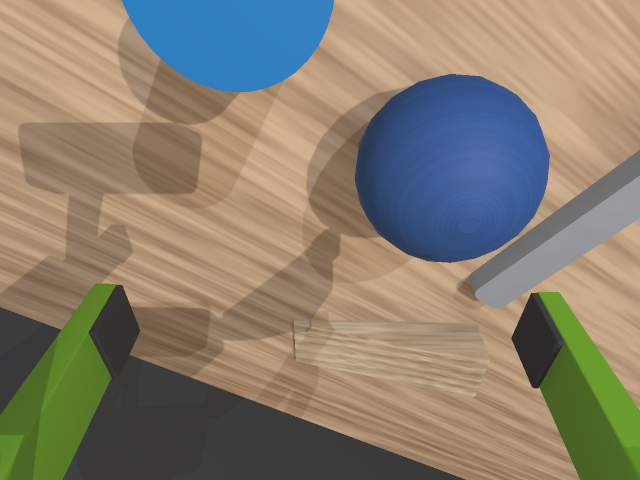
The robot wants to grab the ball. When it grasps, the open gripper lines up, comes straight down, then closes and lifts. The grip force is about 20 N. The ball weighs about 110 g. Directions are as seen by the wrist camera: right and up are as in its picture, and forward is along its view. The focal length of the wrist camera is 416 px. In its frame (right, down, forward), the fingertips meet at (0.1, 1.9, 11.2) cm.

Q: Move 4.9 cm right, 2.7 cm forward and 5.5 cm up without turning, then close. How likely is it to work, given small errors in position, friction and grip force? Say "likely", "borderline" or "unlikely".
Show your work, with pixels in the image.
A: Open fingertips: (315, 129) and (628, 133)
Their height above the table: 5.0 cm
Way in: clear.
The fingers overlap it by 1.8 cm from their tips.
They meet a corner or a slope.
That's too steep for friction to hold.
Answer: unlikely
